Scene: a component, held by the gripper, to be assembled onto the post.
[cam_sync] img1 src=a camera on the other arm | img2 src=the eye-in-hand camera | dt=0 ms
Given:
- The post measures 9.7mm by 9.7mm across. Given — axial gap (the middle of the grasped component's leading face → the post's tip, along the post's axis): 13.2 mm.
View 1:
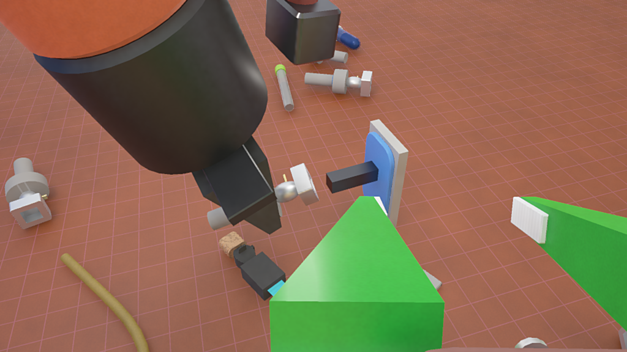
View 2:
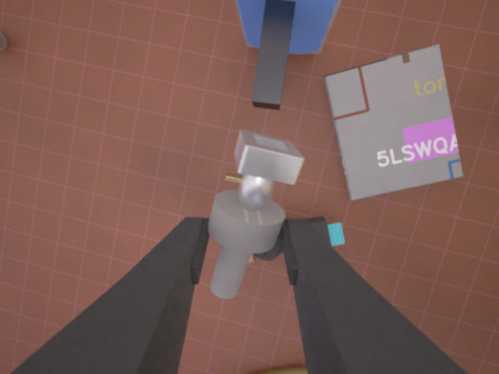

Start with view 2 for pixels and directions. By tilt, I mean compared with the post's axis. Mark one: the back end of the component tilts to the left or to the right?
left
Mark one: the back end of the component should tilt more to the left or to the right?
right
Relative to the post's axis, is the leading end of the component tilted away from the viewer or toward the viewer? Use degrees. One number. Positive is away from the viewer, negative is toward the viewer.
-18
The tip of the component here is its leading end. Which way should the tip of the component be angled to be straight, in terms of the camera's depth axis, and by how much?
Away from the camera, 18°
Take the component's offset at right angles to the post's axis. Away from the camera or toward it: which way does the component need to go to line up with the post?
away
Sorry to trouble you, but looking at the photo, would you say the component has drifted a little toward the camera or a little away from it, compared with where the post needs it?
toward
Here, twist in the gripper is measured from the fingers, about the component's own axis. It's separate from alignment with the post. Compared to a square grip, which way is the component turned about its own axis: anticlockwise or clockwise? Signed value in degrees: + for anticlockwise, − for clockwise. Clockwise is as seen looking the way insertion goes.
-6
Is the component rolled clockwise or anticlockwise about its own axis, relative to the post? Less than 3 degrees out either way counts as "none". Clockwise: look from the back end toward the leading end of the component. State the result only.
Clockwise
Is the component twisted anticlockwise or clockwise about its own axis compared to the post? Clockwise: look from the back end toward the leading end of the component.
Clockwise
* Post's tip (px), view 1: (329, 183)
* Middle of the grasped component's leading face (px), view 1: (311, 182)
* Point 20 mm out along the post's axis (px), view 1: (299, 191)
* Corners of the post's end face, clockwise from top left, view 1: (326, 172), (332, 182), (332, 193), (326, 184)
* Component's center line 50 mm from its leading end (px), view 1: (235, 211)
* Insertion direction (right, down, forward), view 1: [0.93, -0.26, 0.27]
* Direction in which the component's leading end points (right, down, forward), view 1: [0.93, -0.36, -0.06]
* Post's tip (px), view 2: (266, 105)
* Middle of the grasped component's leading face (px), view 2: (270, 142)
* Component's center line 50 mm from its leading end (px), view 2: (233, 259)
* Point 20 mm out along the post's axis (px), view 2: (258, 161)
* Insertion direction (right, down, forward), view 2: [0.14, -0.98, -0.11]
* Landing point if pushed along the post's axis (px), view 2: (277, 101)
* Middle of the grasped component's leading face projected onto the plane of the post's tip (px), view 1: (331, 176)
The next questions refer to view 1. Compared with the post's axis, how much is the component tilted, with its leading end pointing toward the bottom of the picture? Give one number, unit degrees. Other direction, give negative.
-6
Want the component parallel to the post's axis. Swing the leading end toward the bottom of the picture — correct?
Yes
